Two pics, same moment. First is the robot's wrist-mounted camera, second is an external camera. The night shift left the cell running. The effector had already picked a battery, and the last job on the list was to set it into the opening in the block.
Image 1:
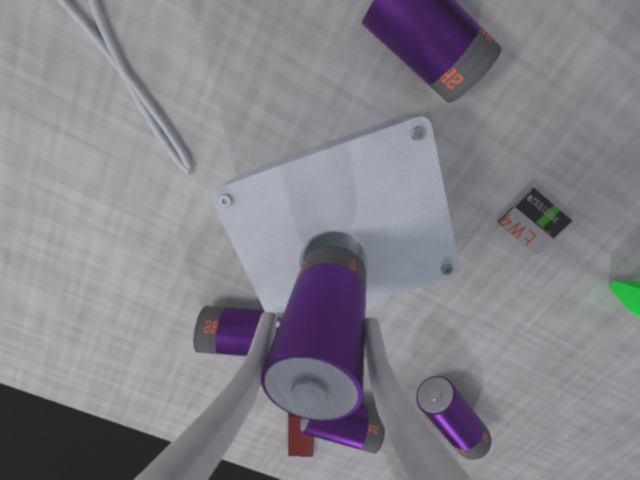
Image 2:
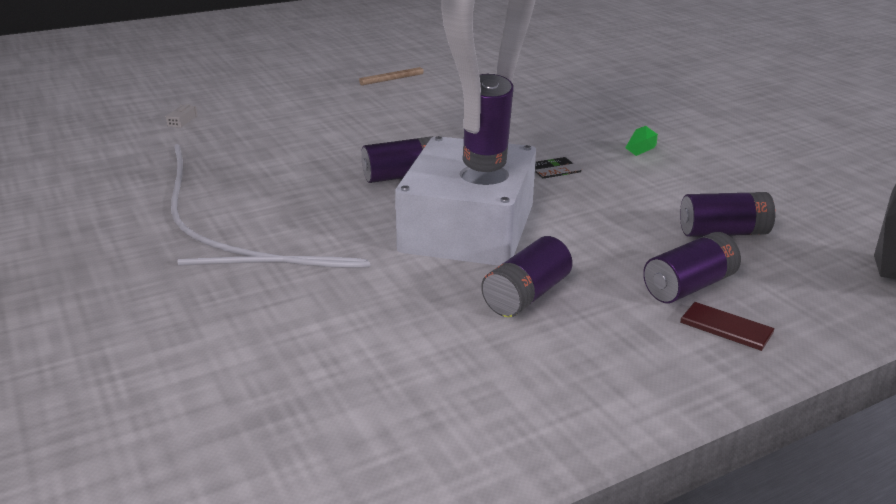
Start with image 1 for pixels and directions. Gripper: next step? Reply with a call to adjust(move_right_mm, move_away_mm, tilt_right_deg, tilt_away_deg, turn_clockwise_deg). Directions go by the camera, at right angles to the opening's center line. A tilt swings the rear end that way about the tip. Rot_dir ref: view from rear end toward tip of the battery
adjust(0.6, -0.2, 9, -7, 0)
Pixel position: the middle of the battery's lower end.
(333, 273)
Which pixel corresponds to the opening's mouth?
(334, 262)
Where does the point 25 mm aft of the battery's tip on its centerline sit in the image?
(324, 318)
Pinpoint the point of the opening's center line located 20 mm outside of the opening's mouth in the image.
(336, 286)
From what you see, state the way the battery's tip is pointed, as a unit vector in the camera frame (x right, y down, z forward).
[0.16, -0.46, 0.87]
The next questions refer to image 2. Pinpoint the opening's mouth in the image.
(484, 174)
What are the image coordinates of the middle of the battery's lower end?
(484, 159)
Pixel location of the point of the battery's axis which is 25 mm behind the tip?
(487, 123)
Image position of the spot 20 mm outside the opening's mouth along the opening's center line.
(485, 142)
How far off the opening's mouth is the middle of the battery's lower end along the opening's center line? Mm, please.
9.7 mm
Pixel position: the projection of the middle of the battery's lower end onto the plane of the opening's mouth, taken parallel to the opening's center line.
(484, 174)
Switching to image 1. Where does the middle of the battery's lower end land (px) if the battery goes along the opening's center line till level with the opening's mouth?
(332, 262)
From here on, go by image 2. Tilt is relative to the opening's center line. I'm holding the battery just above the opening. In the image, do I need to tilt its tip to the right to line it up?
Yes
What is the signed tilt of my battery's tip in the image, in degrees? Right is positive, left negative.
-2.1°
